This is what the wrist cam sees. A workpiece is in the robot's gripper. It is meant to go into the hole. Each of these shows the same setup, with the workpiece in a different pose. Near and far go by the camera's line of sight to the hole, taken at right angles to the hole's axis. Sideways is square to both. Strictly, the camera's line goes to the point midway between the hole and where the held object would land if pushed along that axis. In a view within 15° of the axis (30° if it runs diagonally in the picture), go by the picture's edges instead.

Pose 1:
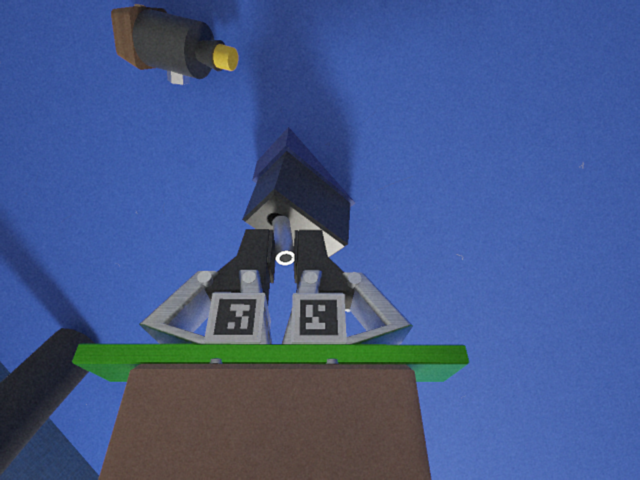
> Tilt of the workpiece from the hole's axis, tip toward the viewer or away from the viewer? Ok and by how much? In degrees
Away, 5.0°

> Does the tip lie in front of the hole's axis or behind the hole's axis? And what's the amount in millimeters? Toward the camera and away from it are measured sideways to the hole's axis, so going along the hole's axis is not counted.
In front, 1 mm

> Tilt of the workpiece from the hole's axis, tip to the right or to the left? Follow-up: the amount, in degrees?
Left, 14.0°
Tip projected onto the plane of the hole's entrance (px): [281, 220]
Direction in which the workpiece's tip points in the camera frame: [-0.16, -0.68, 0.72]

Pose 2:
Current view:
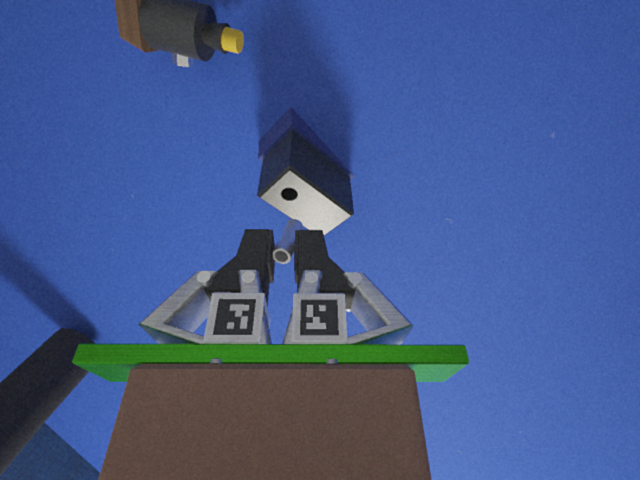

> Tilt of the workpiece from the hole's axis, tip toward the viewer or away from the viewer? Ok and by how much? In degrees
Away, 10.2°

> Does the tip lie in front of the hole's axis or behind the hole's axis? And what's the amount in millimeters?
0 mm

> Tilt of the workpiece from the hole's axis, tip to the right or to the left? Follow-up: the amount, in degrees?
Right, 12.7°
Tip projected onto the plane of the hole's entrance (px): [296, 195]
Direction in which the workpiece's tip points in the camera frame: [0.19, -0.57, 0.80]

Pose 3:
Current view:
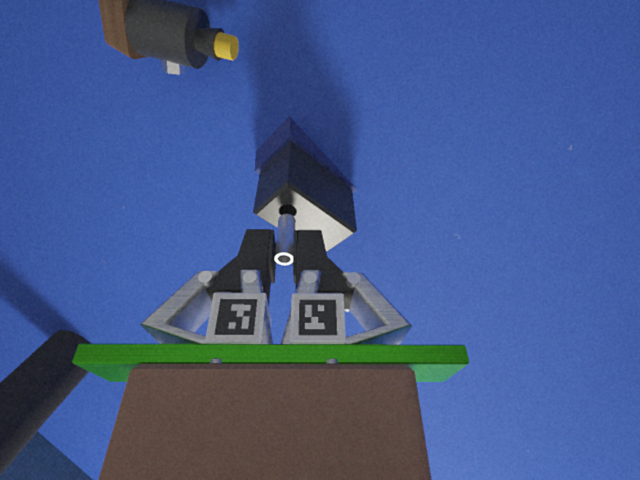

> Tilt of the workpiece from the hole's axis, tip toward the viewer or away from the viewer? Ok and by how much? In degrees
0.0°

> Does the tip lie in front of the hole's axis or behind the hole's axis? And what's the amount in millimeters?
0 mm

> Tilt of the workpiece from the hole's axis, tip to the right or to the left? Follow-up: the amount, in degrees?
0.0°
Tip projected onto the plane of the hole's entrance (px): [287, 211]
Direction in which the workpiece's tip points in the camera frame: [-0.01, -0.73, 0.68]

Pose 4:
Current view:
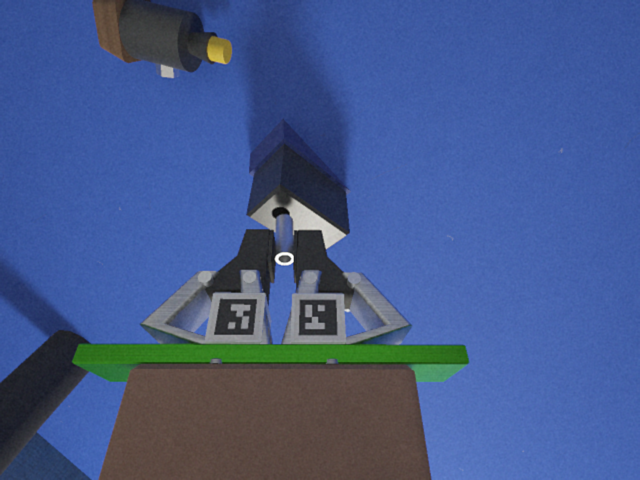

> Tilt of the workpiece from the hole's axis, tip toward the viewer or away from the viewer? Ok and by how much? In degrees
Away, 1.1°

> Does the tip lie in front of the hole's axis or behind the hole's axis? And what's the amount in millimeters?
In front, 2 mm

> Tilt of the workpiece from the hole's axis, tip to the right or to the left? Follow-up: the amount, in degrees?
Left, 3.7°
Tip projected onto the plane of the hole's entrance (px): [285, 211]
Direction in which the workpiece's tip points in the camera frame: [-0.08, -0.73, 0.68]

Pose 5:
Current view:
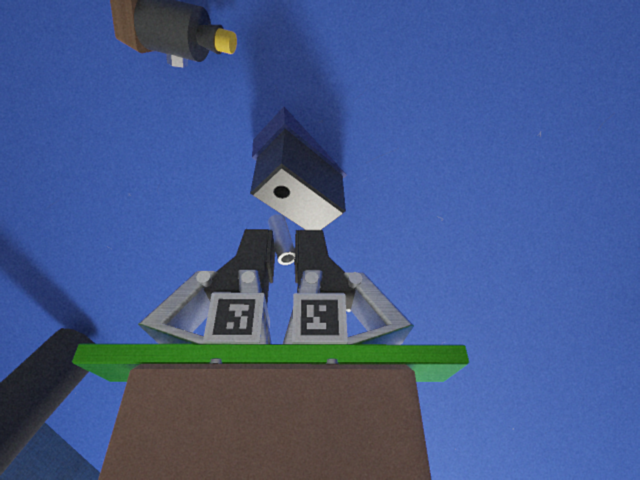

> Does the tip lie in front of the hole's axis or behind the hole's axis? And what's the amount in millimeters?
In front, 4 mm

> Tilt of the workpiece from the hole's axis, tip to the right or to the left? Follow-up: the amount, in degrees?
Left, 15.4°
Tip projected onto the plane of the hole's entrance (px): [280, 185]
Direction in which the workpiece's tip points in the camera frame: [-0.28, -0.72, 0.63]

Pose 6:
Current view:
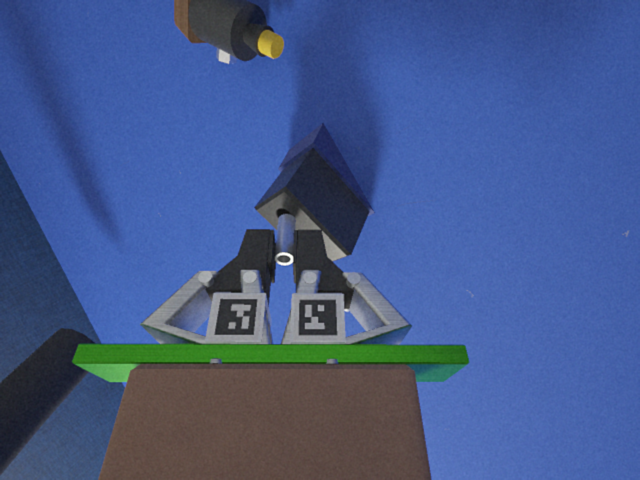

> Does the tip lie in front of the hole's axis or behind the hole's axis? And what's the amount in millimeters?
In front, 2 mm

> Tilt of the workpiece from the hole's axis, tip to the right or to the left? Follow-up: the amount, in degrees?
Left, 19.2°
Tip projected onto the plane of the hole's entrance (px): [290, 215]
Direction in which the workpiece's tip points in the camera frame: [-0.01, -0.73, 0.68]

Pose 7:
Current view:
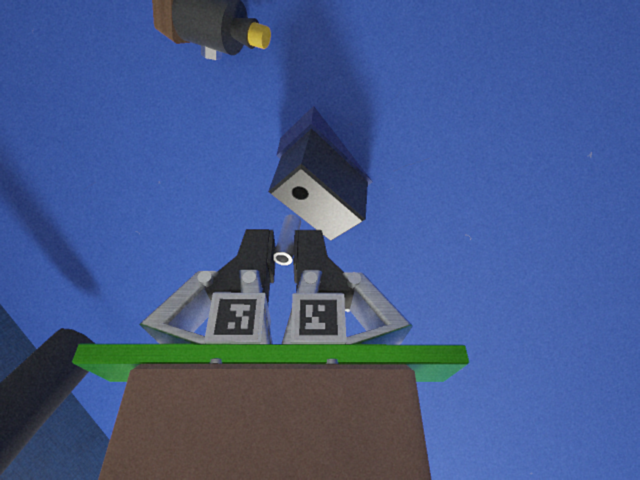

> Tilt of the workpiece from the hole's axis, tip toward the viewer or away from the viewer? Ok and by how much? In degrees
Toward, 0.2°

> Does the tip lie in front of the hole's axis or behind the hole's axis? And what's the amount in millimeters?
0 mm

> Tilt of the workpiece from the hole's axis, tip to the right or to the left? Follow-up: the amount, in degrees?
Right, 0.1°
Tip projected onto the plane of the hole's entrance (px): [300, 193]
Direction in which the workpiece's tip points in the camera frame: [0.13, -0.72, 0.68]
